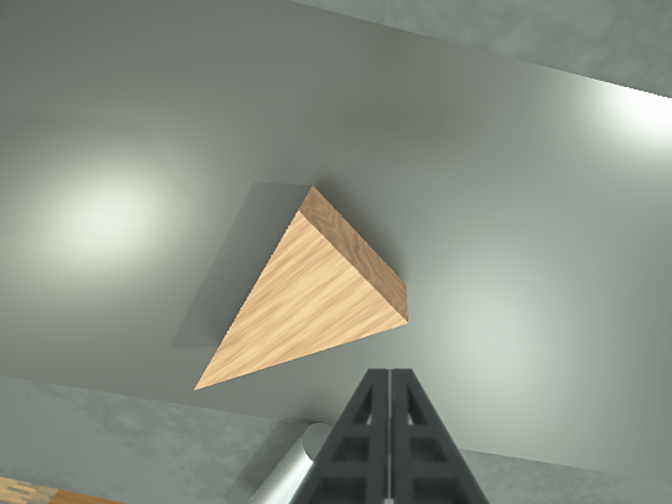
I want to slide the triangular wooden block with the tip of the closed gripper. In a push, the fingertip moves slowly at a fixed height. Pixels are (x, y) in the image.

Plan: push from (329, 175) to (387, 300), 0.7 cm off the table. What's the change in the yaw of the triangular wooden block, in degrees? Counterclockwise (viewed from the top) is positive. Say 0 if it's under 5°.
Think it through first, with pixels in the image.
In the image, it goes mostly down.
The center of mass is at (304, 294). Projected to the push's height, it's at (307, 283).
The push's line passes right of the center of mass.
Pushing down, right of the center of mass, turns it clockwise.
Answer: -45
